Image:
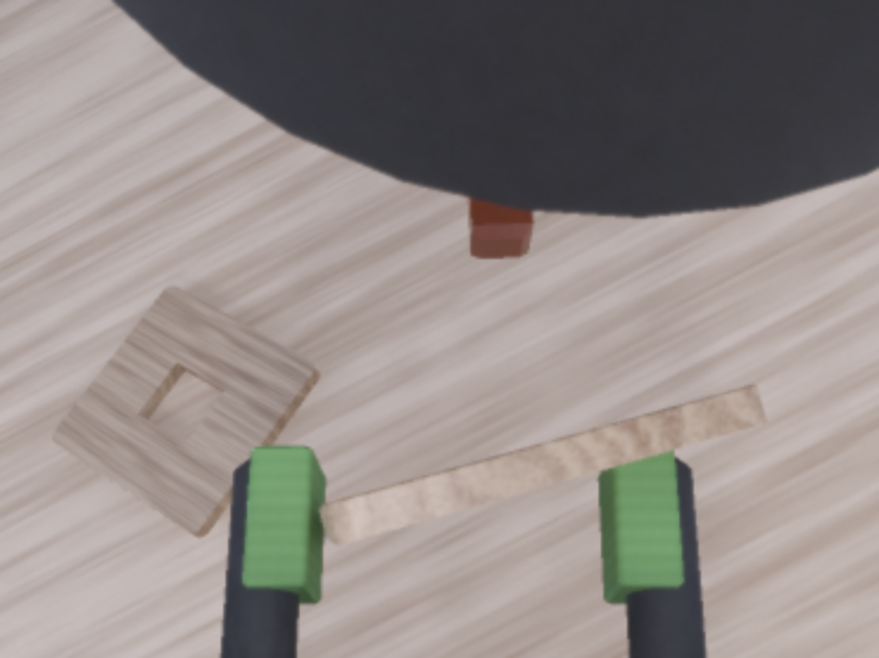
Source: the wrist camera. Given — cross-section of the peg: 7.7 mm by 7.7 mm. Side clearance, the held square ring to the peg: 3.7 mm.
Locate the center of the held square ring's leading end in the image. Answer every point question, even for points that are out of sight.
(500, 455)
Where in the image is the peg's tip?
(501, 249)
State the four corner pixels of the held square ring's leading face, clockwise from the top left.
(315, 507), (323, 503), (765, 380), (608, 425)
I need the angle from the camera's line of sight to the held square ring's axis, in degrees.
90 degrees
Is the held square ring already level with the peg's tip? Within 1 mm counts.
no
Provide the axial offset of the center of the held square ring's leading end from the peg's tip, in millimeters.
26 mm
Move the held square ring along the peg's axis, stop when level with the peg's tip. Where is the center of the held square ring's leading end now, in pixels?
(489, 259)
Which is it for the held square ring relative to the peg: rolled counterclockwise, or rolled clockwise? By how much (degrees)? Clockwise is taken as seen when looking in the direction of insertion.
clockwise, 8 degrees
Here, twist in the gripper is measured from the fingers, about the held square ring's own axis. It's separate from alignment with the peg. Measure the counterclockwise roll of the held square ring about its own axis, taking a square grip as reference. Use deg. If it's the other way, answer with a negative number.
-11
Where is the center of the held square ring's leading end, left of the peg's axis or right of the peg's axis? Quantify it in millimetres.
left, 2 mm
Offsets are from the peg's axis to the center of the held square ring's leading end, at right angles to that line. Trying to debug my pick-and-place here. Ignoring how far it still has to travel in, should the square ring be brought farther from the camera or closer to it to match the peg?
Closer
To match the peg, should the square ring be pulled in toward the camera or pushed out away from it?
Pulled in
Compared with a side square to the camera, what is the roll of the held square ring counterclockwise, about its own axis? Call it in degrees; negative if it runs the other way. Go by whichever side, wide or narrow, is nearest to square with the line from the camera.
-13
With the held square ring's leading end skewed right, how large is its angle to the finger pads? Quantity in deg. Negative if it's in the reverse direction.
-15
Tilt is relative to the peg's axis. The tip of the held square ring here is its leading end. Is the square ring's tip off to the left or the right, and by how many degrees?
The left, 12°
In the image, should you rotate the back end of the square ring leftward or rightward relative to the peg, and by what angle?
Leftward, 12°
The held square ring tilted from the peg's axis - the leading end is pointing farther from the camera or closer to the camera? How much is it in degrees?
closer, 14 degrees
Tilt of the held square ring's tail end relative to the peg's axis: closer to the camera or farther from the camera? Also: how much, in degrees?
farther, 14 degrees
